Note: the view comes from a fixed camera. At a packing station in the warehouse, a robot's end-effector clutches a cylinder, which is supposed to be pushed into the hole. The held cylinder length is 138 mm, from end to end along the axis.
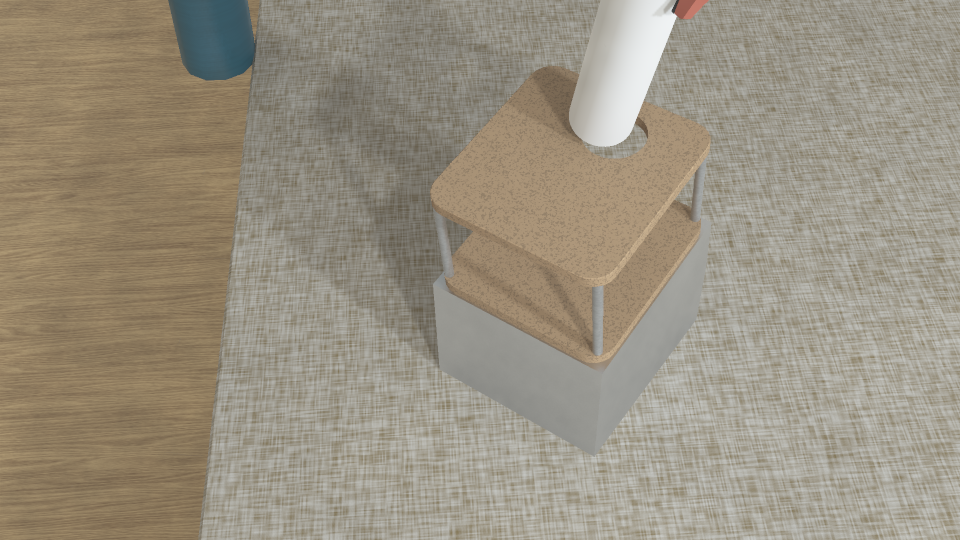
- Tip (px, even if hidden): (600, 119)
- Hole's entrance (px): (614, 133)
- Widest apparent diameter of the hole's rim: 67 px
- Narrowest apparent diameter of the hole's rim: 48 px
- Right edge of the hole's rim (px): (648, 133)
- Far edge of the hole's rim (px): (614, 109)
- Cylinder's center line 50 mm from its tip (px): (620, 61)
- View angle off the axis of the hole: 43.3°
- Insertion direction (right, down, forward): [0.08, 0.60, 0.79]
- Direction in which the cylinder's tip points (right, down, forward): [-0.07, 0.39, 0.92]
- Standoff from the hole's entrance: 5 mm
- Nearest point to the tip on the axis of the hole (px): (614, 125)
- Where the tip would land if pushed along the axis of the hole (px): (600, 127)
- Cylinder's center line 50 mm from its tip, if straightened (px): (600, 40)

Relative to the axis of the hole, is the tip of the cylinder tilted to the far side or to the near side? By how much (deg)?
Far side, 13.6°

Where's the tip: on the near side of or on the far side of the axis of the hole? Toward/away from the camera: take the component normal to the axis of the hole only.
Far side

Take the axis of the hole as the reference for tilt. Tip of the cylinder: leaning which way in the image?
Left

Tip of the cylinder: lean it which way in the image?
Right

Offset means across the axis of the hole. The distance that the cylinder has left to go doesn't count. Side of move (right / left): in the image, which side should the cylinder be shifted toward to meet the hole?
Right

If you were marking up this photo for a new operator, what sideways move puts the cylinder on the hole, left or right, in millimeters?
Right, 7 mm
